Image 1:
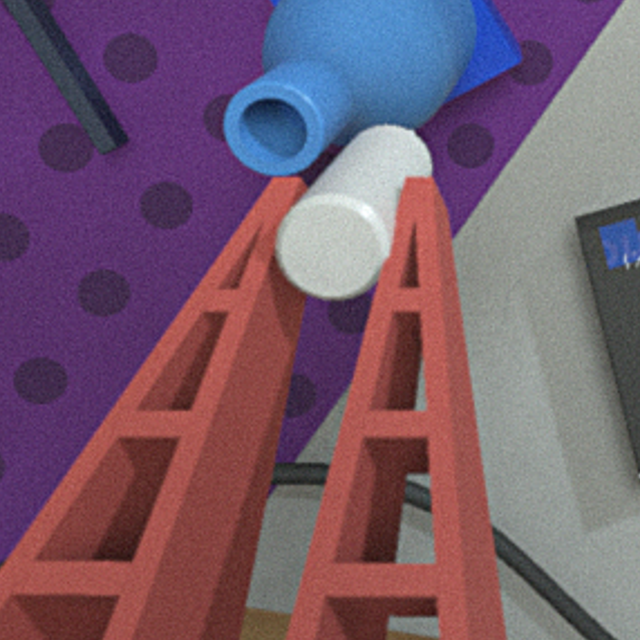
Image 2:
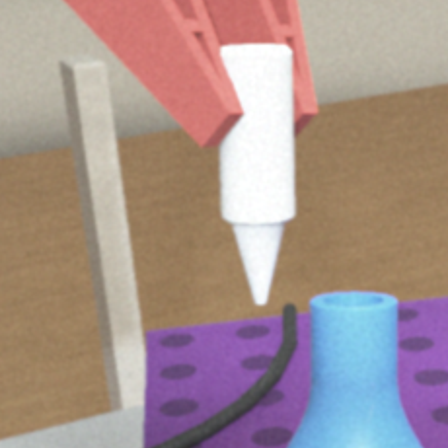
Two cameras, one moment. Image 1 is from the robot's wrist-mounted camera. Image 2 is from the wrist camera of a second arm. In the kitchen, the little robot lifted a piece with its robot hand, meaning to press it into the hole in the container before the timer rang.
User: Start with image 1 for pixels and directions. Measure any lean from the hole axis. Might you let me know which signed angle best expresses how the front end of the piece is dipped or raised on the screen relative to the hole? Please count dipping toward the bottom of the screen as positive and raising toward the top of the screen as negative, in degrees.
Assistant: +4°
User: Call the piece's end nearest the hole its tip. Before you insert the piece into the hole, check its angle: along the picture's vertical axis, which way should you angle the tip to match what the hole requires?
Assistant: Up
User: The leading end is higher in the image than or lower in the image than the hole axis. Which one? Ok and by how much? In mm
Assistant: 0.1 mm higher
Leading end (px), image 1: (409, 135)
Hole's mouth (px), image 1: (273, 130)
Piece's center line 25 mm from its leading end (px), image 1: (379, 179)
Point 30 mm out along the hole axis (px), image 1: (197, 195)
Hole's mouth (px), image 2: (353, 300)
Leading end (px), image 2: (260, 302)
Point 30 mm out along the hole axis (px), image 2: (352, 168)
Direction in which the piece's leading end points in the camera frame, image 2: [0.01, 0.96, 0.27]
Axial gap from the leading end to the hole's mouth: 3.2 mm
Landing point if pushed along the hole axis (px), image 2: (260, 317)
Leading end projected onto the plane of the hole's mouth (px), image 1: (413, 129)
